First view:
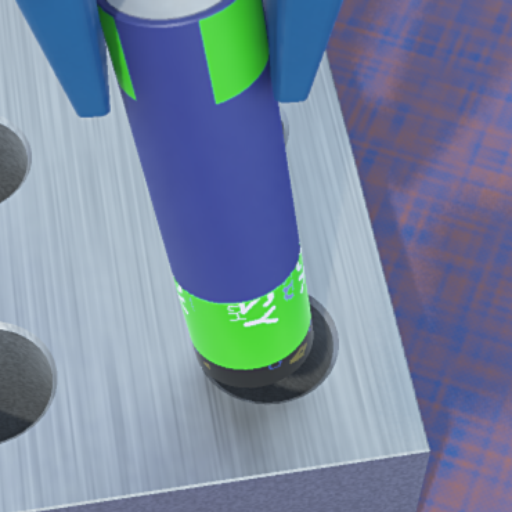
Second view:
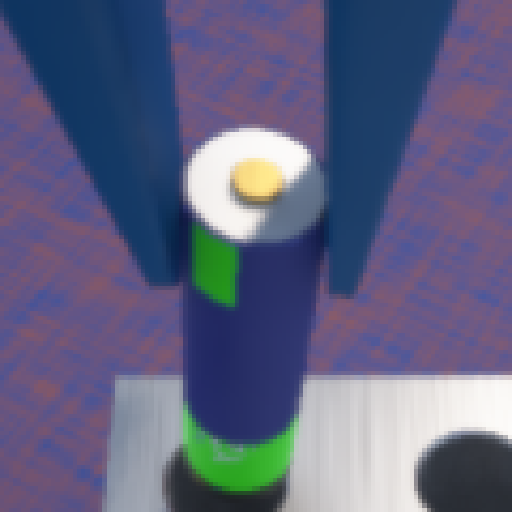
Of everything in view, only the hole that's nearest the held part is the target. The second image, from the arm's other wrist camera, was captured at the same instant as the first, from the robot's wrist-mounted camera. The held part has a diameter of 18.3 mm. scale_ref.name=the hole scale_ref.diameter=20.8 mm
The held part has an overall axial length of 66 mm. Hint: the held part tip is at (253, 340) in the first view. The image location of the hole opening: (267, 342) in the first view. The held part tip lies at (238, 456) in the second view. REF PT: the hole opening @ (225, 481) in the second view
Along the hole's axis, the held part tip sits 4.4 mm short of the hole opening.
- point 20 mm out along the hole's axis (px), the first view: (267, 264)
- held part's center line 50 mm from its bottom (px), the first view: (196, 78)
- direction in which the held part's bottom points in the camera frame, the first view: [0.10, 0.51, 0.85]
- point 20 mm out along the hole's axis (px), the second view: (215, 409)
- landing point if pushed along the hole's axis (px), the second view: (240, 471)
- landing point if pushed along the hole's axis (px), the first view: (254, 356)
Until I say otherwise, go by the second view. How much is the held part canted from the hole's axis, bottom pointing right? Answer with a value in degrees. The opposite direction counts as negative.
-5
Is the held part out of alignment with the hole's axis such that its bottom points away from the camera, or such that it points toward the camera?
away
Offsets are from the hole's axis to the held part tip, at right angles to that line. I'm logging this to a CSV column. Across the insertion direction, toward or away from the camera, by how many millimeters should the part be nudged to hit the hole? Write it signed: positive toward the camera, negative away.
1.8
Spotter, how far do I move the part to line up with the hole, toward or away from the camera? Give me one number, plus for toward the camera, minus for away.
+1.8 mm
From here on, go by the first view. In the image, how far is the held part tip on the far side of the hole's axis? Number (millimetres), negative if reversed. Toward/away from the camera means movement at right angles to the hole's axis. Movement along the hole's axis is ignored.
-2.5
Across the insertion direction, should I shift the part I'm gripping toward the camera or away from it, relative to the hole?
I should shift it away from the camera.
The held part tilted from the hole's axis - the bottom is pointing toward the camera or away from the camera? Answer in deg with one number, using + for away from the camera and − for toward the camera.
-5
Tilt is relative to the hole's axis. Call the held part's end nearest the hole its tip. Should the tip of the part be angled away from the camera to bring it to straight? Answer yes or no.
yes
